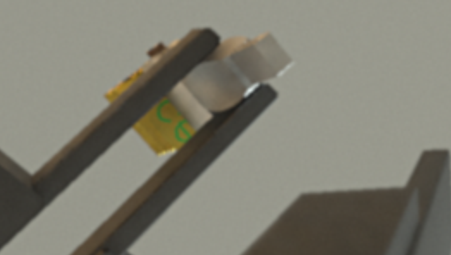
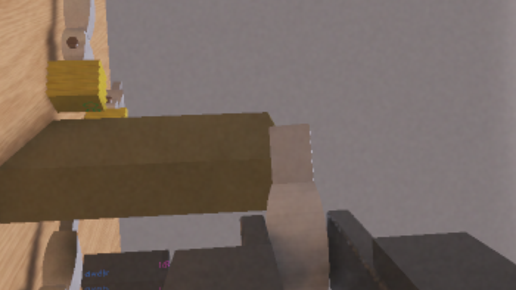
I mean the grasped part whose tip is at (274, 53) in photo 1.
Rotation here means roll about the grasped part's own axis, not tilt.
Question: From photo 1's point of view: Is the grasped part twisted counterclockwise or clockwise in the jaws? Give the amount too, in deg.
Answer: Clockwise, 7°
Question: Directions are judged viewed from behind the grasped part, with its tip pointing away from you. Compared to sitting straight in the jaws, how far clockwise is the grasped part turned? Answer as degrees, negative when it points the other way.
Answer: -7
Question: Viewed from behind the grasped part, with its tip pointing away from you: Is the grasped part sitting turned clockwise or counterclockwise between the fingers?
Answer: Counterclockwise
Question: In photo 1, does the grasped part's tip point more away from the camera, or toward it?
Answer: Toward
